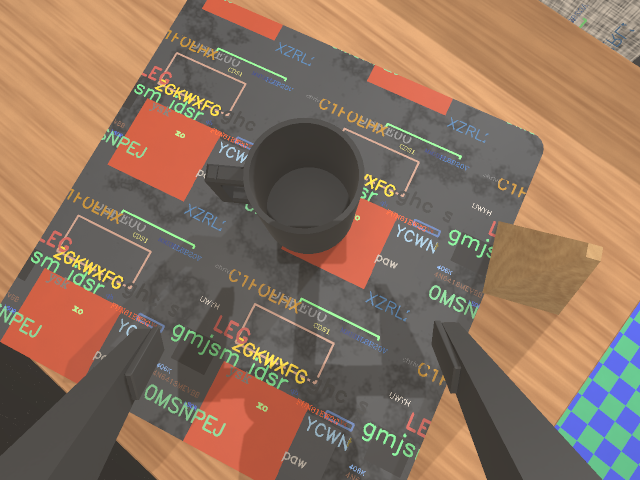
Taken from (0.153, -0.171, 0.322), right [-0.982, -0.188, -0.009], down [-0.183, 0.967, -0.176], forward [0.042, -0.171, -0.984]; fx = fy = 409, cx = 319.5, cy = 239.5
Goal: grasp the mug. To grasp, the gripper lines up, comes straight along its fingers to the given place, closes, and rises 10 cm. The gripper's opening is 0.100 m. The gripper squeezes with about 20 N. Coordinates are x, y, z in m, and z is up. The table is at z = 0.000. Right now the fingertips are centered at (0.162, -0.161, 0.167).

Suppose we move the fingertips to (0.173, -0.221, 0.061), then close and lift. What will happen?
It slips out as the fingers close.

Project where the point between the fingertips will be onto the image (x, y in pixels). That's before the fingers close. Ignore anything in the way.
(308, 229)
